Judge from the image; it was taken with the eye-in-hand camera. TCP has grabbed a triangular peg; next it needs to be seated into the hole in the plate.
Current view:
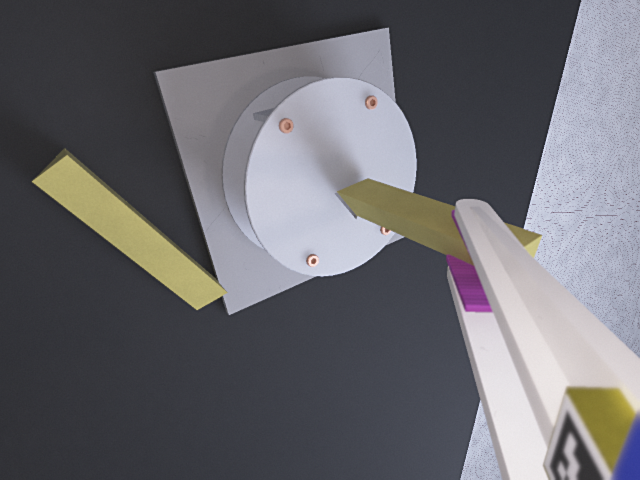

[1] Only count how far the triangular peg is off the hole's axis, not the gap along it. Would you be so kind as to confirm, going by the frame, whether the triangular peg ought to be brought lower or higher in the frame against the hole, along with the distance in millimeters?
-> Lower, 1.4 mm
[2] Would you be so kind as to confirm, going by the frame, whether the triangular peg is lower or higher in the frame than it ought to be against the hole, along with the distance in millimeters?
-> Higher, 1.4 mm
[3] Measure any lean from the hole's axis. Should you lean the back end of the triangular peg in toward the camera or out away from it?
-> toward
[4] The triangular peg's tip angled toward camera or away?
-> toward
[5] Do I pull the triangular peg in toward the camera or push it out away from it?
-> Push it out away from the camera, 1.8 mm.
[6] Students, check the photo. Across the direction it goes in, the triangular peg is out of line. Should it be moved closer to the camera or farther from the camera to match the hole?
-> Farther
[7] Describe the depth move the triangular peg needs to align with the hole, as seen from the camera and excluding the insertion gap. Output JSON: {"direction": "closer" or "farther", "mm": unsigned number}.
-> {"direction": "farther", "mm": 1.8}
